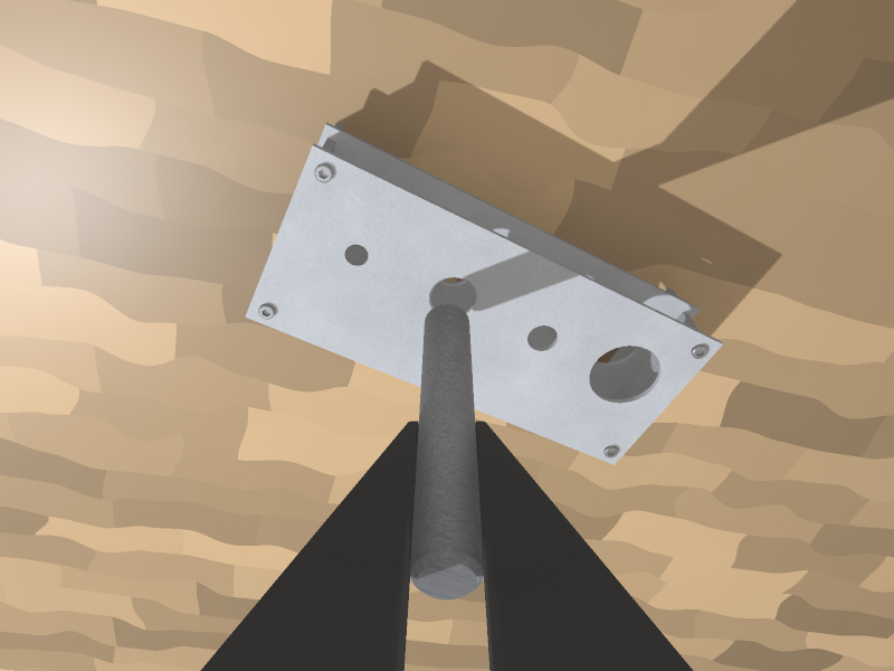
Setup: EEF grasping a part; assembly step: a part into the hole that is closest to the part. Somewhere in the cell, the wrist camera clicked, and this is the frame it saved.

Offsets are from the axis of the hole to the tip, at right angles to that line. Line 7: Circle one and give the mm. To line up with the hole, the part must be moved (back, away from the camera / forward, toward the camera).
Forward, toward the camera, 1.8 mm

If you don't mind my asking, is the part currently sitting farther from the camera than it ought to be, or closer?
farther

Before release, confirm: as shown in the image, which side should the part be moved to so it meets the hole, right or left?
Right

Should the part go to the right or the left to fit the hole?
It should go to the right.
